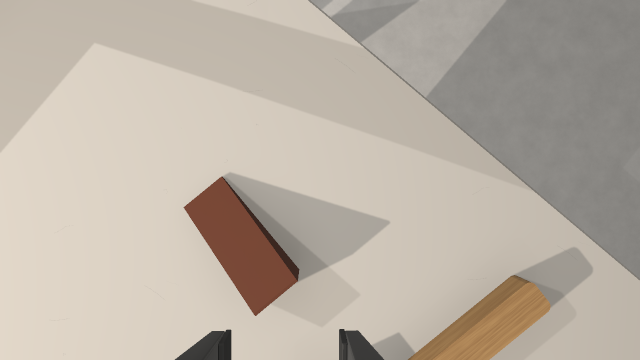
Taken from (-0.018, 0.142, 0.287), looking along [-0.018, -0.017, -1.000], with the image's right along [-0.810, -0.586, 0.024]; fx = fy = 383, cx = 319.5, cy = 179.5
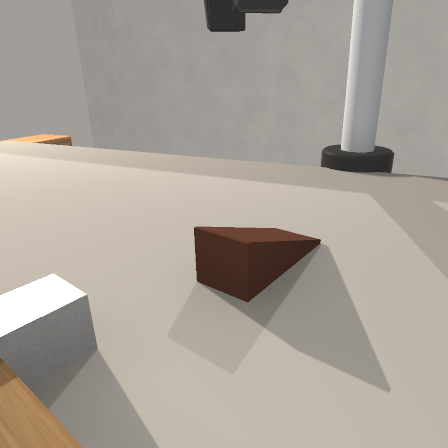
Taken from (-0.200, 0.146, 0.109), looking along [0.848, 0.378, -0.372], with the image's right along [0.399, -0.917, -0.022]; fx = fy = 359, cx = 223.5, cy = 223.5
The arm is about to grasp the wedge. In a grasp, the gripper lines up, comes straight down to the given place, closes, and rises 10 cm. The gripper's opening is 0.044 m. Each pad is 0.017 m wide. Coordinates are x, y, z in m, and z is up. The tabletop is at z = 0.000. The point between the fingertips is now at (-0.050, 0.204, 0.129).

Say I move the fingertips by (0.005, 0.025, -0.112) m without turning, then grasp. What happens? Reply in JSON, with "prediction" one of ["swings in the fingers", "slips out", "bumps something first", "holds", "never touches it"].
{"prediction": "slips out"}
